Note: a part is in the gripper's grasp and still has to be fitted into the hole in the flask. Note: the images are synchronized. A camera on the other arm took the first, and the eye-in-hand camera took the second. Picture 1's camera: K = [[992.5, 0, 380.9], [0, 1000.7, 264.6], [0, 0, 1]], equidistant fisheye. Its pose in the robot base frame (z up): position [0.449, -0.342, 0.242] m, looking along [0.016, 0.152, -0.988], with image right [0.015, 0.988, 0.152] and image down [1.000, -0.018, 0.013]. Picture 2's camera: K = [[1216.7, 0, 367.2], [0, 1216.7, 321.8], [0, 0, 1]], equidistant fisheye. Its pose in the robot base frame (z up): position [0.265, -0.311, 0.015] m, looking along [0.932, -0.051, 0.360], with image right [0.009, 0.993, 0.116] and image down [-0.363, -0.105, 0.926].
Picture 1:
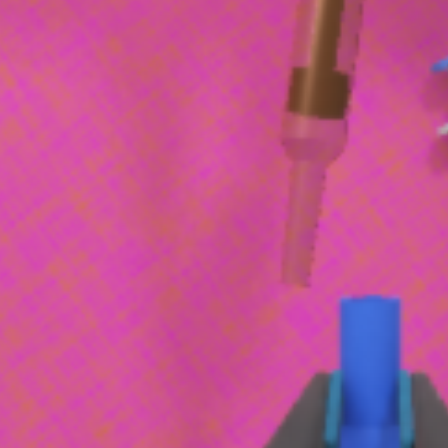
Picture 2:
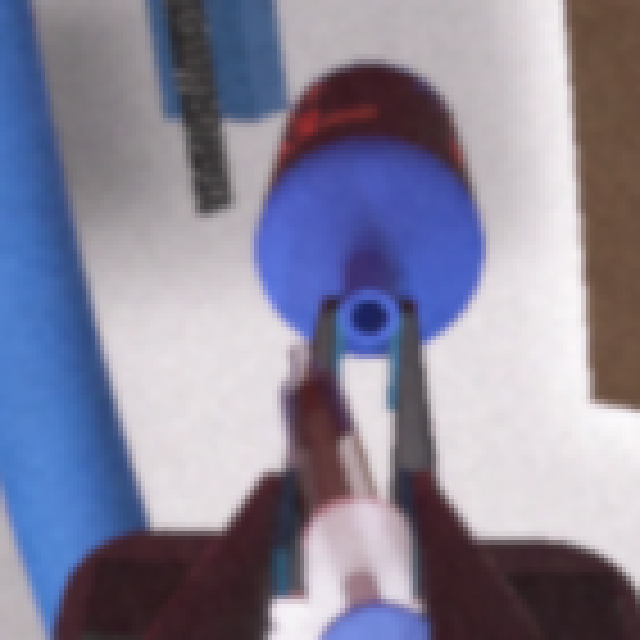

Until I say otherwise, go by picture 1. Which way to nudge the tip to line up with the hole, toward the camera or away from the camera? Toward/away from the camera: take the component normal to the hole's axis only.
away

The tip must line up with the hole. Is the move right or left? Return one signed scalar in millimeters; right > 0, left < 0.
11.6

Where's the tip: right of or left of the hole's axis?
left

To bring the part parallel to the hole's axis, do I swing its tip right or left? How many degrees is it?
right, 7.7 degrees

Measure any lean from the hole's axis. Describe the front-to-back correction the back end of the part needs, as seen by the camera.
Leaning toward the camera

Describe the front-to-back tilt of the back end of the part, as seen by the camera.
Leaning away from the camera
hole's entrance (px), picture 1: [369, 298]
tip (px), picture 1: [294, 285]
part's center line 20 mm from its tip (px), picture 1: [310, 153]
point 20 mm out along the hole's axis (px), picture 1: [368, 169]
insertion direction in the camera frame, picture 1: [0.01, 1.00, 0.06]
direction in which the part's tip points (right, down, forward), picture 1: [-0.12, 0.99, -0.07]
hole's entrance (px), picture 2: [369, 317]
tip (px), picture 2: [301, 352]
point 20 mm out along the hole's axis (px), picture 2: [368, 369]
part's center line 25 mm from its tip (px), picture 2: [314, 404]
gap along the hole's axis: 2.6 mm
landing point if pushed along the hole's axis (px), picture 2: [302, 346]
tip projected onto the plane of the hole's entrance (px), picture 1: [294, 302]
